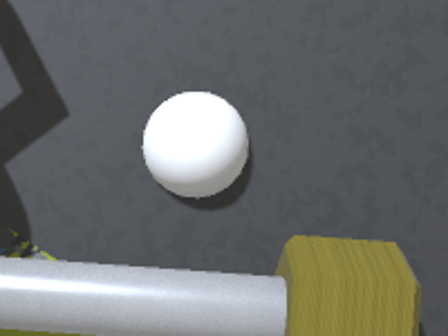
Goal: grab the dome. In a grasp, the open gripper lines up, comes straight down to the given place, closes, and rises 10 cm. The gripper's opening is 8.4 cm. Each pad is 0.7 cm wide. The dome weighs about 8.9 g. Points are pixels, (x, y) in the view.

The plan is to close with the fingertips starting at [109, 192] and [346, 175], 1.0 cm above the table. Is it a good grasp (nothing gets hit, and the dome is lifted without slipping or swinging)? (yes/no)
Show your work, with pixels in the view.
Way in: clear.
The fingers overlap it by 0.4 cm from their tips.
They only catch its edge, so the first finger pushes it aside.
Answer: no
